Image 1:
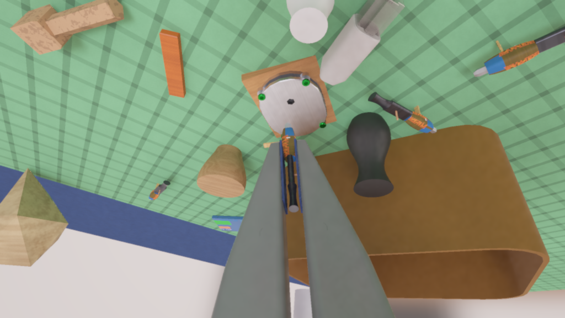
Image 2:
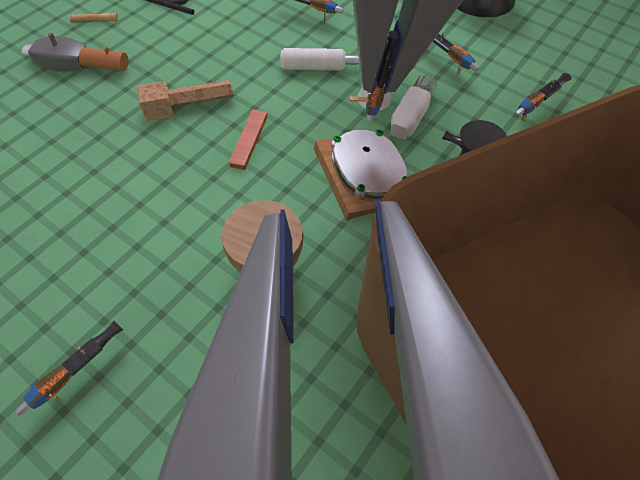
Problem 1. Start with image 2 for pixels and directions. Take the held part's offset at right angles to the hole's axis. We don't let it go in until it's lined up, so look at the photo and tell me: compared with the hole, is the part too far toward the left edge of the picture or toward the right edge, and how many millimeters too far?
Toward the left edge, 3.1 mm

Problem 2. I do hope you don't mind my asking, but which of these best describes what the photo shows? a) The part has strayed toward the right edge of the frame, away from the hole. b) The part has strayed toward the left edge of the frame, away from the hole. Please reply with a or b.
b

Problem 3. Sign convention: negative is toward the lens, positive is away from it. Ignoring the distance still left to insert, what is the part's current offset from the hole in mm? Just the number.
1.4

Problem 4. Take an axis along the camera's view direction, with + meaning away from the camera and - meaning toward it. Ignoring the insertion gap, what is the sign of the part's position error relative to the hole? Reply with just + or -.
+

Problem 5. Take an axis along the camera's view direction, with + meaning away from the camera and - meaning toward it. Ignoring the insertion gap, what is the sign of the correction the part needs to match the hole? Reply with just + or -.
-
